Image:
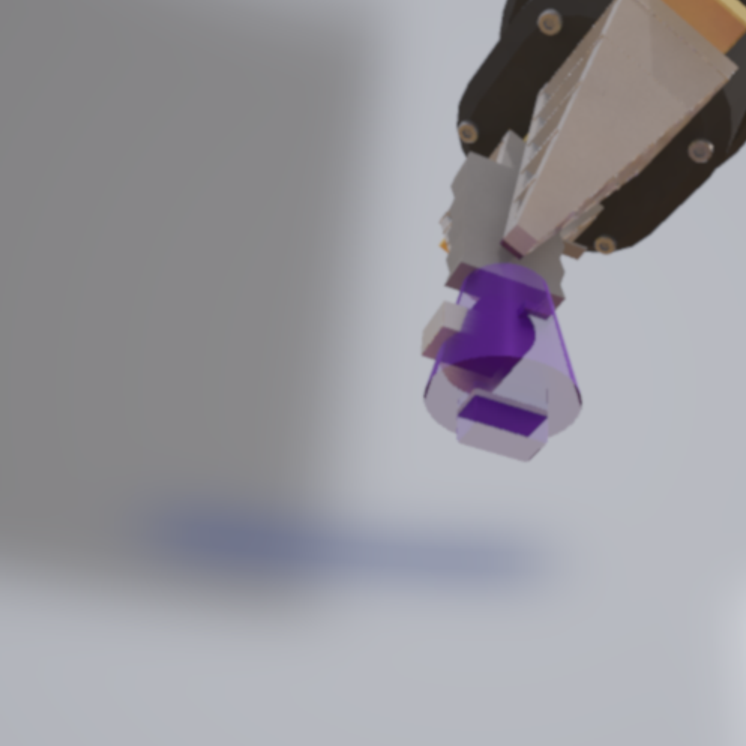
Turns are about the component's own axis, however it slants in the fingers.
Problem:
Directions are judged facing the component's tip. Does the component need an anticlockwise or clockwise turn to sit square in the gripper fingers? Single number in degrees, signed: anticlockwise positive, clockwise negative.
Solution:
-5
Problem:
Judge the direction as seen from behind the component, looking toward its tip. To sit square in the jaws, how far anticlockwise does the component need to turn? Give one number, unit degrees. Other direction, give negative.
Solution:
5
